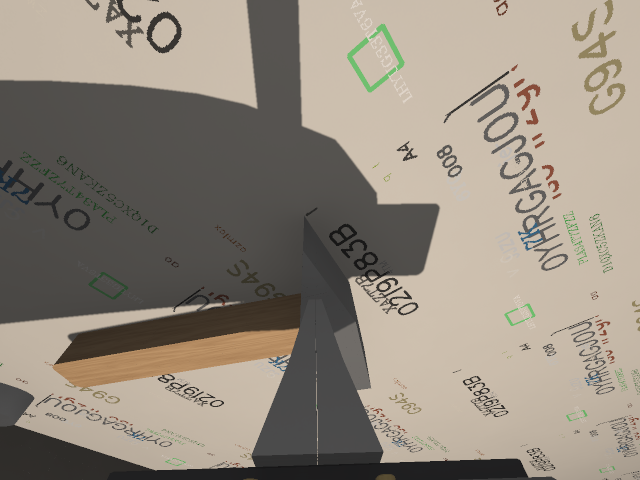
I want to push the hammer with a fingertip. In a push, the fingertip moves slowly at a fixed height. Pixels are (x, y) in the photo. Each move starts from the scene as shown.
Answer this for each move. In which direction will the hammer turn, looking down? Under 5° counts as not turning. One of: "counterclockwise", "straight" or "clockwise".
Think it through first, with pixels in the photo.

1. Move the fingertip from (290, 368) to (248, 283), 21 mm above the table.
Center of mass: (320, 328)
Looking along the push, its line passes 27 mm left of the center of mass.
Pushing on the left turns it clockwise.
Answer: clockwise

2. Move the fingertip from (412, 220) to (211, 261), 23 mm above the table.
Center of mass: (320, 328)
Looking along the push, its line passes 70 mm right of the center of mass.
Pushing on the right turns it counterclockwise.
Answer: counterclockwise

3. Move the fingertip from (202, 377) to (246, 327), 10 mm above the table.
Center of mass: (320, 328)
Looking along the push, its line passes 36 mm left of the center of mass.
Pushing on the left turns it clockwise.
Answer: clockwise

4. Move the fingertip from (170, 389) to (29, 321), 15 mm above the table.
Center of mass: (320, 328)
Looking along the push, its line passes 127 mm left of the center of mass.
Pushing on the left turns it clockwise.
Answer: clockwise

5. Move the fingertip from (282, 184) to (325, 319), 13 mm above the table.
Center of mass: (320, 328)
Looking along the push, its line passes 5 mm left of the center of mass.
Pushing on the left turns it clockwise.
Answer: clockwise

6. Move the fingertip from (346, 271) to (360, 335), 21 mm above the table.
Center of mass: (320, 328)
Looking along the push, its line passes 23 mm left of the center of mass.
The fingertip meets that side 73° from head-on, so it slides along it, and the force ends up near the center of mass.
Answer: straight
